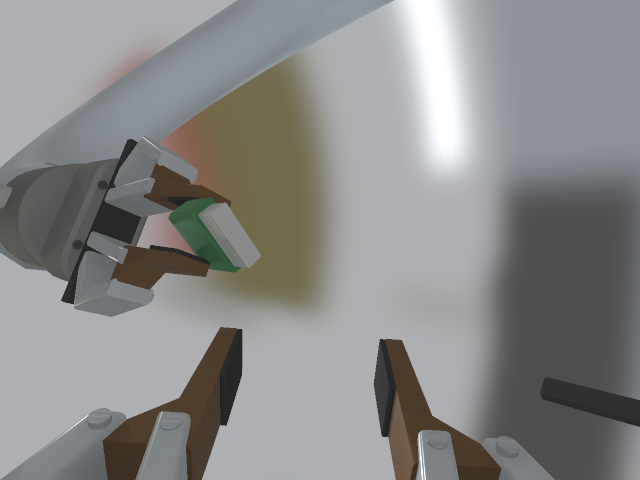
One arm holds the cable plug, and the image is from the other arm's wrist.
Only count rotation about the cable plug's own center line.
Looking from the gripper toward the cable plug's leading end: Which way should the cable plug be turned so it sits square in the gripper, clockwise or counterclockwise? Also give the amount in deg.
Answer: clockwise, 32°
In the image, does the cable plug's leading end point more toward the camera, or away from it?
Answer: toward
